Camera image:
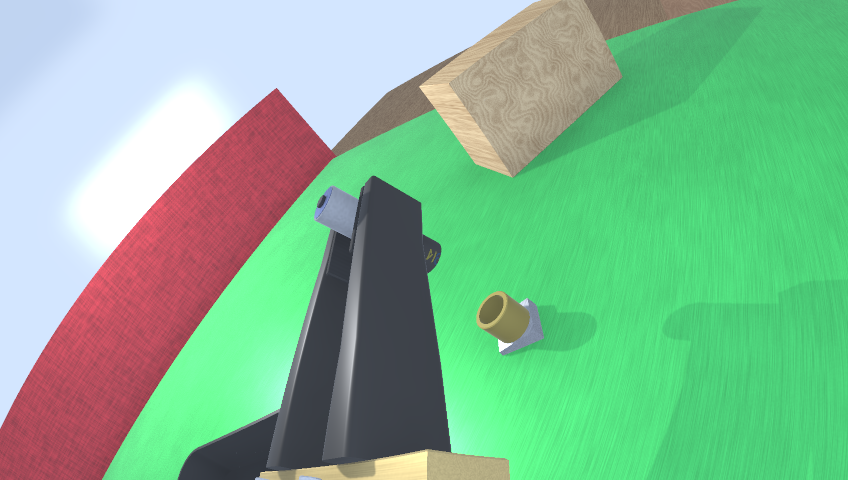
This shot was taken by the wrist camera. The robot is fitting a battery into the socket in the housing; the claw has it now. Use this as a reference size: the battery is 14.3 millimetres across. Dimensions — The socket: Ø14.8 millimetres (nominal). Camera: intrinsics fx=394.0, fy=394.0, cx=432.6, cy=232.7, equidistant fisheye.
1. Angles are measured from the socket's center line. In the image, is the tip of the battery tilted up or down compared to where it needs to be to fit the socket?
up

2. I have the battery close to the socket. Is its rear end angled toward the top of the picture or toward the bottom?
Bottom

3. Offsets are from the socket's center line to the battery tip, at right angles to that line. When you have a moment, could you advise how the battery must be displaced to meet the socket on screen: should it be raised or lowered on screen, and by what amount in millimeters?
Lowered, 3 mm

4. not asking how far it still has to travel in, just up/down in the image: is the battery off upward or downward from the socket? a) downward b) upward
b

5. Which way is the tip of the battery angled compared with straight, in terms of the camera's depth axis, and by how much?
Away from the camera, 6.0°

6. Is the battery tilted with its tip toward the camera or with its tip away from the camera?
It's tilted 6.0° with its tip away from the camera.

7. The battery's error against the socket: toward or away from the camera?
Away

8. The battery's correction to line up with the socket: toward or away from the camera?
Toward

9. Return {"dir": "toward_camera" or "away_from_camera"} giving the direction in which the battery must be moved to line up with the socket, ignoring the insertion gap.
{"dir": "toward_camera"}
